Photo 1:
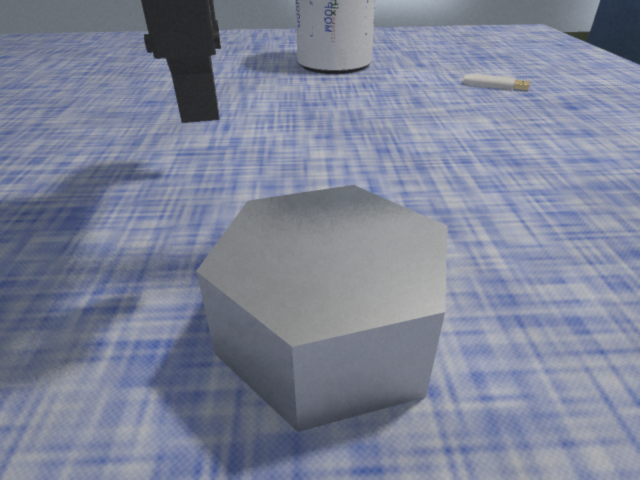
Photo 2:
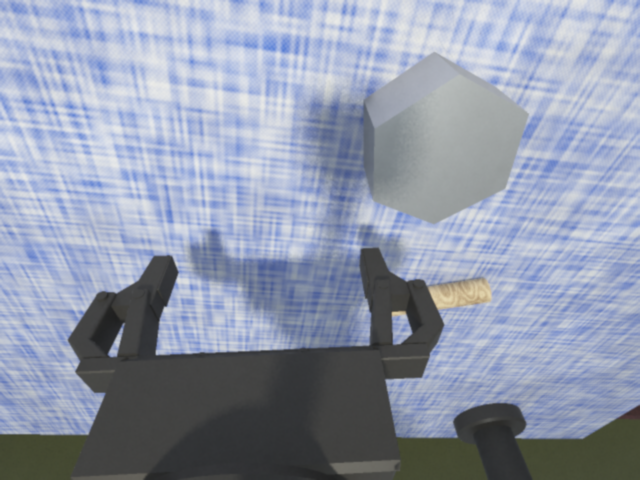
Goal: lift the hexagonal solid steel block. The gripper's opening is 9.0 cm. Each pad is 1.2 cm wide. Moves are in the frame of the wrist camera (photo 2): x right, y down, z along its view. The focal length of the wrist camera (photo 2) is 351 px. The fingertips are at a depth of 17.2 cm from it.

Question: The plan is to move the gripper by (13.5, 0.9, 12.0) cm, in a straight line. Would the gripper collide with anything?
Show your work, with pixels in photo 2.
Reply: Path of the gripper's tip: (268, 260) to (451, 262)
Height above the table: 6.7 cm to -1.1 cm
After 15.7 cm, a finger hits the table at (496, 255).
Answer: Yes.

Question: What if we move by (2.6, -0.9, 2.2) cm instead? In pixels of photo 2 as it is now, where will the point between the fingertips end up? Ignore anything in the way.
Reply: (321, 242)

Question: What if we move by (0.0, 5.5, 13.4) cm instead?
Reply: (291, 315)

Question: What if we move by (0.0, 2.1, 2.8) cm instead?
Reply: (275, 294)

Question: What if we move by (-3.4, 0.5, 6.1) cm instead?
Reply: (231, 263)
